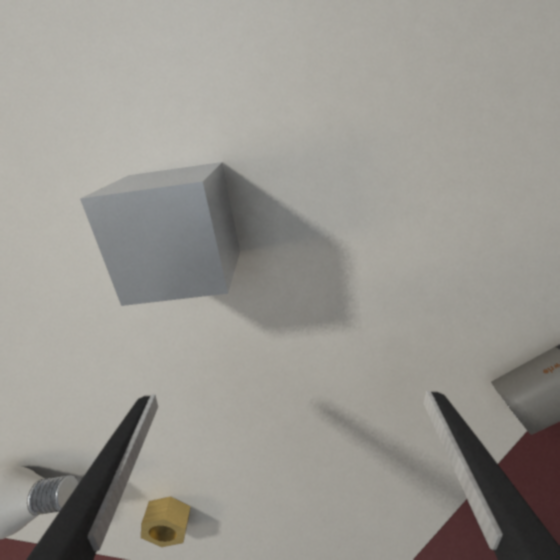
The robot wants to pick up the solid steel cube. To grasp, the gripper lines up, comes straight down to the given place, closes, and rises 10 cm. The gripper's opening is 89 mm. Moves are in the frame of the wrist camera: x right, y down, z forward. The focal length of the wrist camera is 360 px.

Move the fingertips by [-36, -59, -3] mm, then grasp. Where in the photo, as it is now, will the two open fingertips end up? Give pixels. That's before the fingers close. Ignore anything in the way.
[43, 224] and [314, 217]

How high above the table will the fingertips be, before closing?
23 mm

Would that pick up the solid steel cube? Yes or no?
Yes

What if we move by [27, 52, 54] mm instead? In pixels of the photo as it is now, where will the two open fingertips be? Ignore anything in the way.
[250, 470] and [435, 468]

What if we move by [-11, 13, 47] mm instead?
[167, 395] and [359, 392]

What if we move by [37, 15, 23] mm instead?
[268, 418] and [494, 416]

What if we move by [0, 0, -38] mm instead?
[101, 454] and [491, 451]

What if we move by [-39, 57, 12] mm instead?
[63, 542] and [303, 541]
